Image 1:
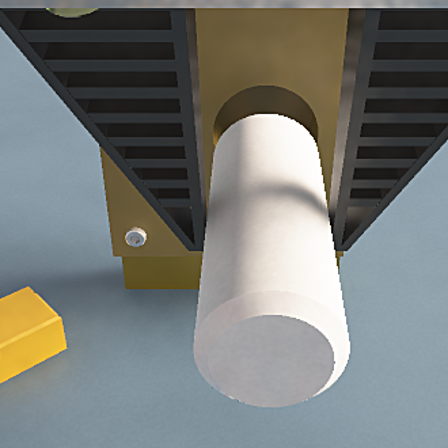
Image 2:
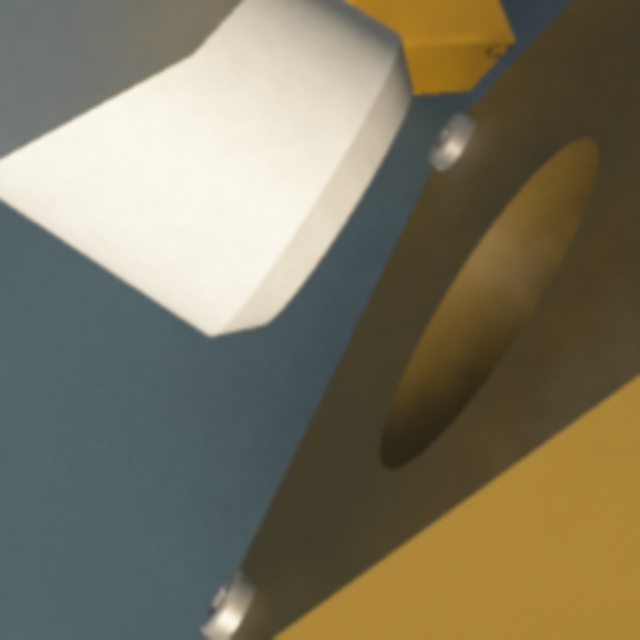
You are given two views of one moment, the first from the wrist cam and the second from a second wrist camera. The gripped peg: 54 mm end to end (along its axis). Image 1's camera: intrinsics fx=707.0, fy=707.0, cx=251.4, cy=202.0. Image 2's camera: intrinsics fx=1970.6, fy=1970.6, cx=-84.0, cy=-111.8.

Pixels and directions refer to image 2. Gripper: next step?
It's lined up and straight, so push it straight in.
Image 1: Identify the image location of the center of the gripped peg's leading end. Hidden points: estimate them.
x=265, y=157
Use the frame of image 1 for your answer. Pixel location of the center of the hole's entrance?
x=265, y=134
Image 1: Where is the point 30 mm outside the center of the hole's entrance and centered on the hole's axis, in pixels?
x=268, y=215
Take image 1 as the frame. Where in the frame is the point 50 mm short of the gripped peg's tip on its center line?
x=271, y=341
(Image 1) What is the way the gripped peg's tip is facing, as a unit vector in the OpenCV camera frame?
[0.00, -0.53, 0.85]
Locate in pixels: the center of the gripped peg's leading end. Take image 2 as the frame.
x=335, y=204
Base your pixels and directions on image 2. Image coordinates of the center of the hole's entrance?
x=485, y=301
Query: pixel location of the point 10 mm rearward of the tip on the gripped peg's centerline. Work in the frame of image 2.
x=179, y=104
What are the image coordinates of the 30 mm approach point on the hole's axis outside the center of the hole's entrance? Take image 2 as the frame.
x=19, y=3
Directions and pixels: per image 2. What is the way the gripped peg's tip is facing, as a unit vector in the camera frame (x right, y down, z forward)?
[0.84, 0.53, -0.15]
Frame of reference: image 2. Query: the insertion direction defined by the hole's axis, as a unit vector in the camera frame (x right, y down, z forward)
[0.84, 0.53, -0.14]
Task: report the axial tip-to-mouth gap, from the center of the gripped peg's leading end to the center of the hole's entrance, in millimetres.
9 mm
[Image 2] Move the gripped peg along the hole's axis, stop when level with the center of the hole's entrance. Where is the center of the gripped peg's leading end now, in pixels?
x=486, y=300
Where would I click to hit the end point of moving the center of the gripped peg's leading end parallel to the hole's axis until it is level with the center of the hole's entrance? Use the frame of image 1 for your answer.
x=265, y=134
